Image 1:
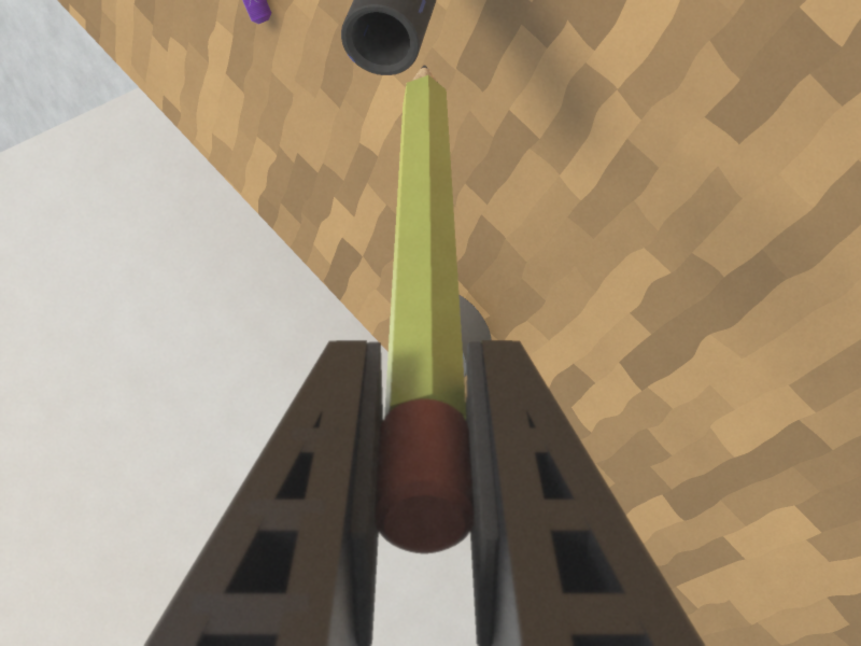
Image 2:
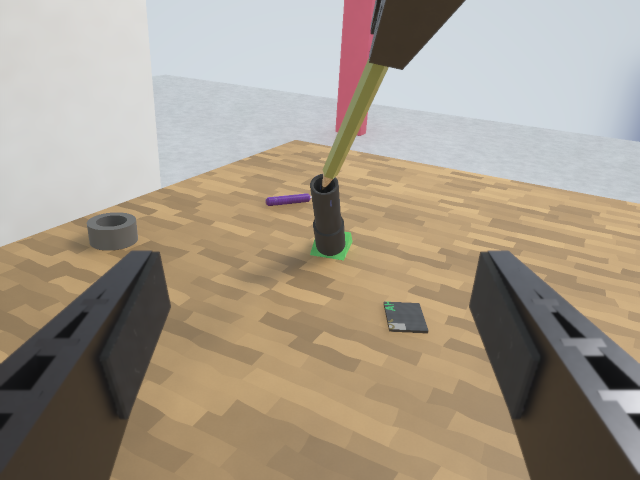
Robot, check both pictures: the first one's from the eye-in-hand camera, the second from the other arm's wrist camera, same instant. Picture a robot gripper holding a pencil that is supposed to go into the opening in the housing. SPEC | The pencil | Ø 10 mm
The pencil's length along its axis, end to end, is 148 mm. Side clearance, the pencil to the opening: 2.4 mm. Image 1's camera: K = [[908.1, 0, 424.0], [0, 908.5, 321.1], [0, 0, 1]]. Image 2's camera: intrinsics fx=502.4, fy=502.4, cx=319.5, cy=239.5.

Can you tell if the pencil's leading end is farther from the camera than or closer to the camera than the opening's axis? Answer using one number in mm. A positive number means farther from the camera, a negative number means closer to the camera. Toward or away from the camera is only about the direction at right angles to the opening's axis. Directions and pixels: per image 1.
-4.9
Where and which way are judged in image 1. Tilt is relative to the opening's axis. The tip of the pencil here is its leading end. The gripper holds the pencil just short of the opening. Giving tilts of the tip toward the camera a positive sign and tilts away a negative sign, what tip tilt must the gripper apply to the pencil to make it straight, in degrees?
+19.9°
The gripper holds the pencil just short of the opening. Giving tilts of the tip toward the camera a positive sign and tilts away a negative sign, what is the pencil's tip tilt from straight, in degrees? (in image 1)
-19.9°
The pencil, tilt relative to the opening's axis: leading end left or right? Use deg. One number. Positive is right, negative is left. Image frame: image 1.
-4.5
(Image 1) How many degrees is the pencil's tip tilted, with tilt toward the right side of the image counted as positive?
-4.5°
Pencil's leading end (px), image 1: [424, 67]
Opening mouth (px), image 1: [379, 42]
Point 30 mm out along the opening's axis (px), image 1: [350, 116]
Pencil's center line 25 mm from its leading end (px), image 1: [424, 102]
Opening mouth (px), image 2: [324, 183]
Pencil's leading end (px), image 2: [322, 188]
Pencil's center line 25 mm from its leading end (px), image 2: [331, 169]
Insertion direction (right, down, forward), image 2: [0.08, 0.58, 0.81]
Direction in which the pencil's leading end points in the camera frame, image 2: [-0.21, 0.39, 0.90]
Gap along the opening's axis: 9.6 mm
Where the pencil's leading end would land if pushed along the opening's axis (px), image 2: [323, 198]
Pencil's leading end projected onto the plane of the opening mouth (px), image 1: [431, 44]
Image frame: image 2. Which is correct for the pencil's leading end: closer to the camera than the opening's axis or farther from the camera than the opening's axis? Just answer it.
Closer
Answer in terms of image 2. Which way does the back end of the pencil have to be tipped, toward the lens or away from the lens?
Away from the lens
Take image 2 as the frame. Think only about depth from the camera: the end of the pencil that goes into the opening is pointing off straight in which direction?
Away from the camera
